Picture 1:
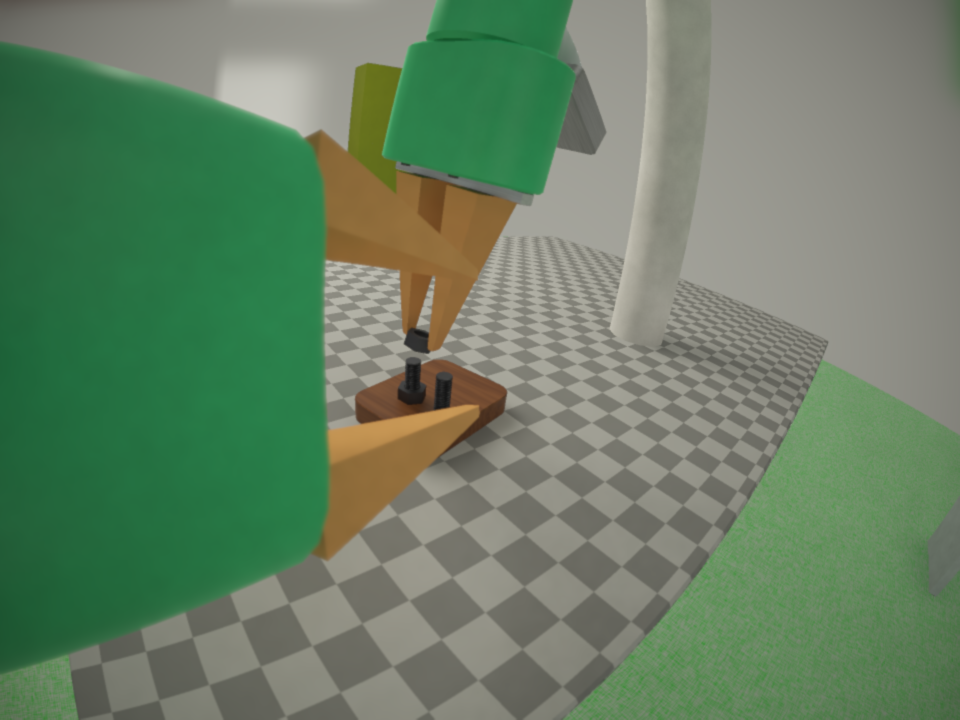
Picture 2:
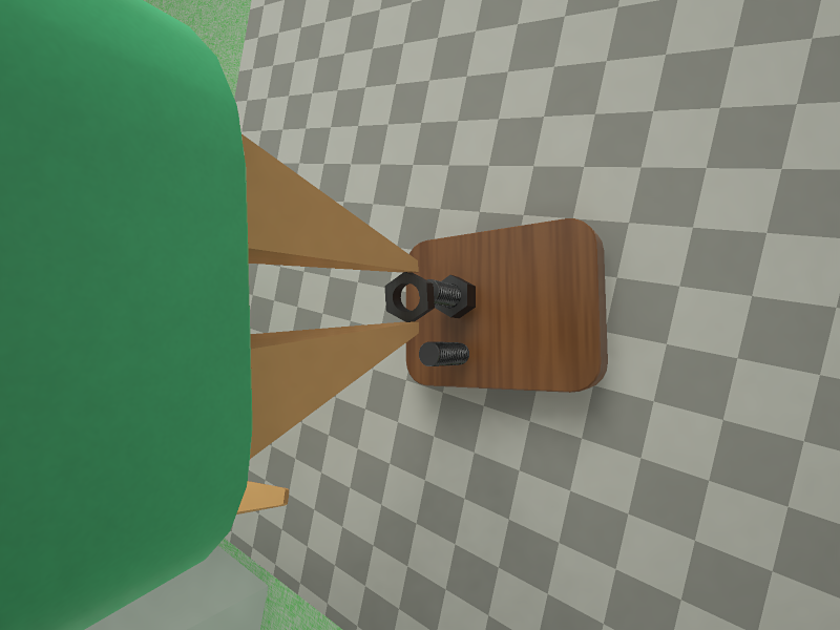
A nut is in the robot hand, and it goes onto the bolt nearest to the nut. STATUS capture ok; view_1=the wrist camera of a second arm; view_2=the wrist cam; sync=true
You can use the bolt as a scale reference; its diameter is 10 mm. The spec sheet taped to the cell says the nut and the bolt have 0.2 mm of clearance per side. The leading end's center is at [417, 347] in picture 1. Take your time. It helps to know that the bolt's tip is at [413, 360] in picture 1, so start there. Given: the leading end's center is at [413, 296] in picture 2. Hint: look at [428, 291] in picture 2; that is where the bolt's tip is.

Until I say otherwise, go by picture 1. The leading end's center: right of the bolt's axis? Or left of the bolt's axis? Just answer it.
Right
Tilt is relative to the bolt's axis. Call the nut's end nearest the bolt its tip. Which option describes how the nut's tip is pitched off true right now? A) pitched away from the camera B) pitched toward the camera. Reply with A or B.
B
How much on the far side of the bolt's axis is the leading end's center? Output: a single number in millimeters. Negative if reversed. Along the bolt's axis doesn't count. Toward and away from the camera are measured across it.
-2.6
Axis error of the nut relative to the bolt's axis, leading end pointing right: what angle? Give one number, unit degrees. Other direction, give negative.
-15
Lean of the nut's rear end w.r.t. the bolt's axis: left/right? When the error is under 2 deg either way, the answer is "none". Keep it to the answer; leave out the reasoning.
Right
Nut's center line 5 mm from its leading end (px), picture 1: [420, 339]
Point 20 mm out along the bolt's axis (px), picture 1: [415, 329]
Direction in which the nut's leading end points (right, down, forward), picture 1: [-0.36, 0.88, 0.31]
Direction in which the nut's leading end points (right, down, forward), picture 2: [0.31, -0.06, 0.95]
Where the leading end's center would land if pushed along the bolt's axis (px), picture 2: [427, 299]
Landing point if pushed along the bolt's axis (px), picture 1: [416, 362]
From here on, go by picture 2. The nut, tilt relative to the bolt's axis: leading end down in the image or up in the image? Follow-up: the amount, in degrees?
Up, 4 deg
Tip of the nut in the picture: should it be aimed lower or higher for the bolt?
lower
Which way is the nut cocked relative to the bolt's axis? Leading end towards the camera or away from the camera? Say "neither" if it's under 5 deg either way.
Away
